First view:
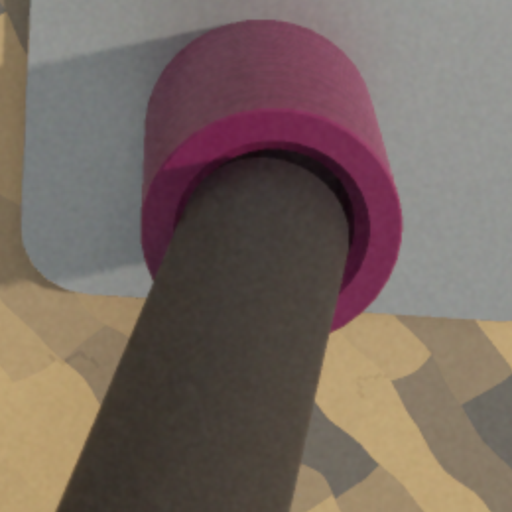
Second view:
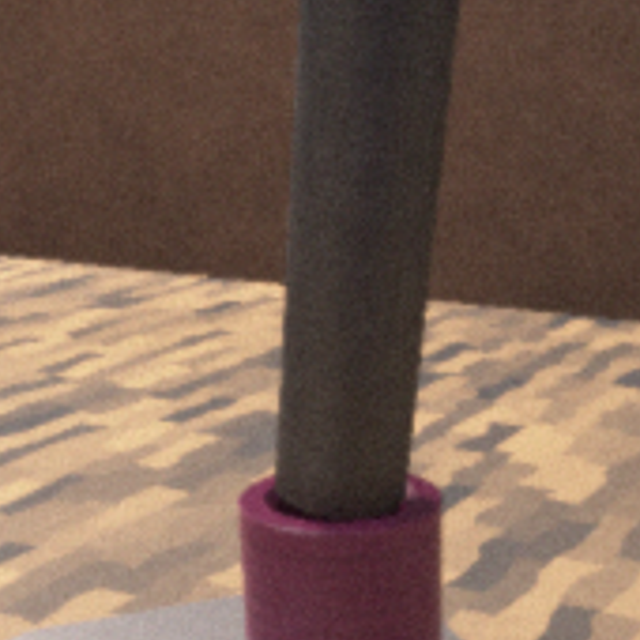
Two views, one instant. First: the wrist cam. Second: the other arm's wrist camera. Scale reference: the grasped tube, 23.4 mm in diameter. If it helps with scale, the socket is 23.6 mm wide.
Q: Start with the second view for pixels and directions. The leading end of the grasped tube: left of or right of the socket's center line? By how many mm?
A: 0 mm
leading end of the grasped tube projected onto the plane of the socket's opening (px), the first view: [264, 229]
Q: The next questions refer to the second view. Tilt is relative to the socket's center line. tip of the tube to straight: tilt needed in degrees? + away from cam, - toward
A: -9°
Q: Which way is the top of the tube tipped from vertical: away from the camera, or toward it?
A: toward
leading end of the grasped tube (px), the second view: [341, 486]
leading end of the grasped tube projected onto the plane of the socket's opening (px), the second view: [341, 498]
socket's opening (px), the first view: [271, 232]
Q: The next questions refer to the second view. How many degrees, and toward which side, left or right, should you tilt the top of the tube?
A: 5 degrees, left
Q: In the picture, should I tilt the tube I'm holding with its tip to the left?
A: No
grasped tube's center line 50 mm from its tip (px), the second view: [363, 207]
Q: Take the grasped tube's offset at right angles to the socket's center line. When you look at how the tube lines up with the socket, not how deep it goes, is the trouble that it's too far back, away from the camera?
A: No
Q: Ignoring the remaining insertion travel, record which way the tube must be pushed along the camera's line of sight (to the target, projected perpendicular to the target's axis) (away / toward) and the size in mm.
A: Away, 1 mm
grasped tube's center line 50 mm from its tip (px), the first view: [205, 418]
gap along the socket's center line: 2 mm
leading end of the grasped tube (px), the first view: [264, 235]
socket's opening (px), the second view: [341, 495]
